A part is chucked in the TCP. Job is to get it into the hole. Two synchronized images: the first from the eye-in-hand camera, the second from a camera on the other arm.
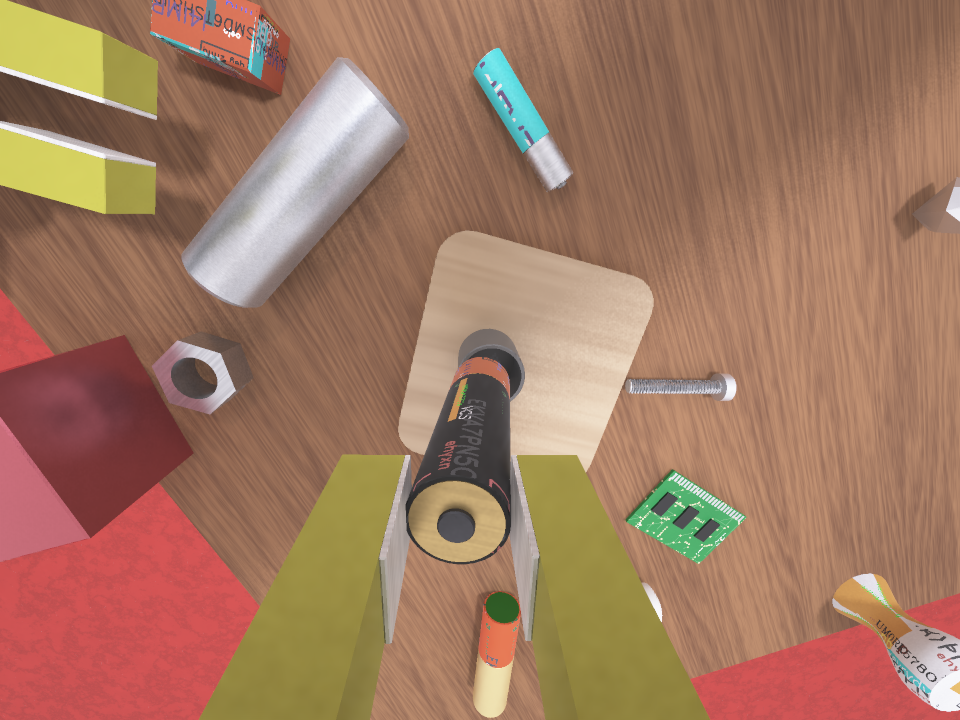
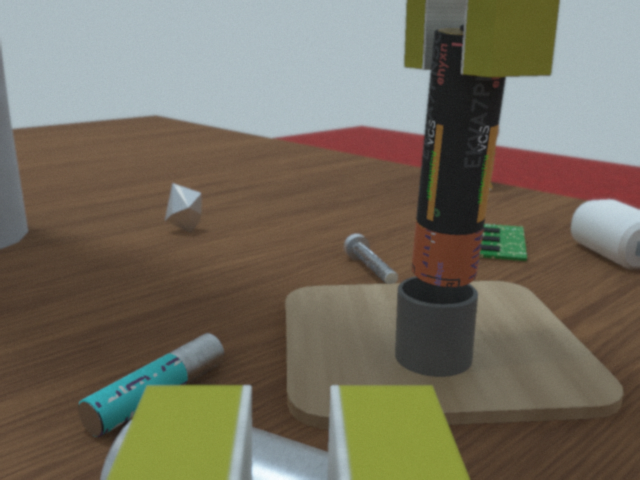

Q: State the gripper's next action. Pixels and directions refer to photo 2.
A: Tilt the part's tail end 3° left and 6° away from the camera, pivoting on its tip. Shift the part 1.4 mm left and 3.4 mm away from the camera. Then push it straight in.
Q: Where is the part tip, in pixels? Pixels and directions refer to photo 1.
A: (481, 383)
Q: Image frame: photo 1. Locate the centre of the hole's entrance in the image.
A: (491, 377)
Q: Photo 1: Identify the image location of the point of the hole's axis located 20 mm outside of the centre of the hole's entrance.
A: (495, 401)
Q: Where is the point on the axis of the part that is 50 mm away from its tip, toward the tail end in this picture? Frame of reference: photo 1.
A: (465, 471)
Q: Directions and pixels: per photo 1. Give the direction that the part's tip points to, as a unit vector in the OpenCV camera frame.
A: [0.07, -0.31, 0.95]
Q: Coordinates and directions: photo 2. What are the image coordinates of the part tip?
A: (443, 272)
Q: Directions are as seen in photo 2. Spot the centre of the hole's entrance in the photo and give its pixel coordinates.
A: (437, 289)
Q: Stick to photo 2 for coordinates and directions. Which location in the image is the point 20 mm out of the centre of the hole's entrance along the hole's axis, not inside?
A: (441, 224)
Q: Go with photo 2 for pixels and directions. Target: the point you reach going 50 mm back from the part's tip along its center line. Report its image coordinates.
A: (465, 94)
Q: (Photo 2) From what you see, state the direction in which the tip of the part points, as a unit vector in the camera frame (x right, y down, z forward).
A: [-0.02, 0.91, 0.42]
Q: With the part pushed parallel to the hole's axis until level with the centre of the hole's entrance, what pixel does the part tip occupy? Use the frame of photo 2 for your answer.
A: (442, 294)
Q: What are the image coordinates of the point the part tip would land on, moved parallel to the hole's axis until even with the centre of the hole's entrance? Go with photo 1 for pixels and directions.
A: (480, 375)
